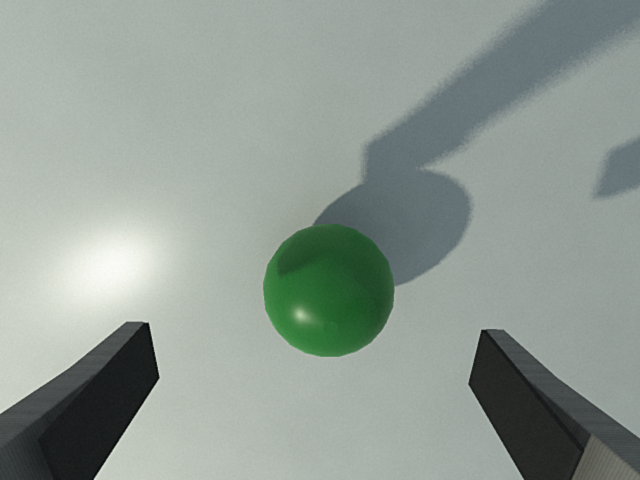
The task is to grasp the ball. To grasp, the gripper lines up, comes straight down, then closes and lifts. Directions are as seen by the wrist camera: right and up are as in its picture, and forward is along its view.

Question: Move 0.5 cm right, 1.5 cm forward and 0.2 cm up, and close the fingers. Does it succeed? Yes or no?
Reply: No

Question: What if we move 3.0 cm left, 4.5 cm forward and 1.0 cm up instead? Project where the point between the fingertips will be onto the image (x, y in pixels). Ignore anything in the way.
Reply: [243, 286]
